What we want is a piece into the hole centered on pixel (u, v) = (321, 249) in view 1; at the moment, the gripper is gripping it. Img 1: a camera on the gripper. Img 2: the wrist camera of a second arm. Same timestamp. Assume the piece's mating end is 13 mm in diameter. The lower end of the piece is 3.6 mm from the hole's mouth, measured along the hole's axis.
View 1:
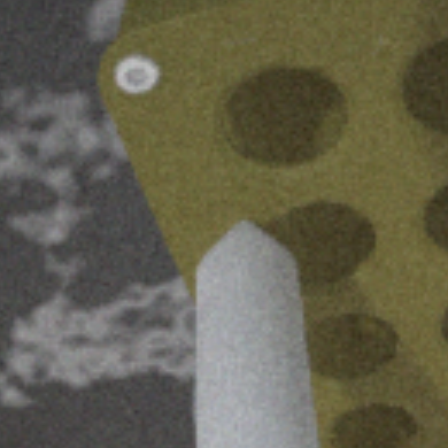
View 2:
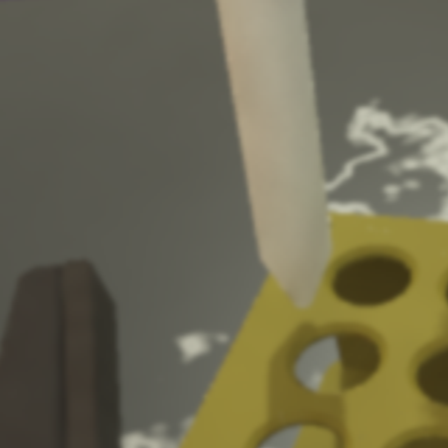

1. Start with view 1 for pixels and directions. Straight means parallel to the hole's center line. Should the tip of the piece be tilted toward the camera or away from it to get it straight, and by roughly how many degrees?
Toward the camera, 6°
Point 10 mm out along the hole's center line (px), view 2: x=328, y=316
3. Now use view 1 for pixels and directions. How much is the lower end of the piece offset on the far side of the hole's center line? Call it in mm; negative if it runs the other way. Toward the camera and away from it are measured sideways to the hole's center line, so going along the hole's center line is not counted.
-7.7
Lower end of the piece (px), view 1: x=244, y=230
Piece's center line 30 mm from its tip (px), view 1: x=251, y=367
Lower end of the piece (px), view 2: x=303, y=302
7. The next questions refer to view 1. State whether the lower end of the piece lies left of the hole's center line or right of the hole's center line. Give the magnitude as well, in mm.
Left, 10.5 mm
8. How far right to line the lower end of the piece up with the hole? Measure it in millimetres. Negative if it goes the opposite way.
+10.5
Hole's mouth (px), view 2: x=336, y=356
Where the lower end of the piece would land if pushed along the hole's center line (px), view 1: x=244, y=215
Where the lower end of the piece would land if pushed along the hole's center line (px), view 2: x=306, y=317
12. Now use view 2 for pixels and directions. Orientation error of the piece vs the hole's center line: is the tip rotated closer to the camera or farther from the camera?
Closer
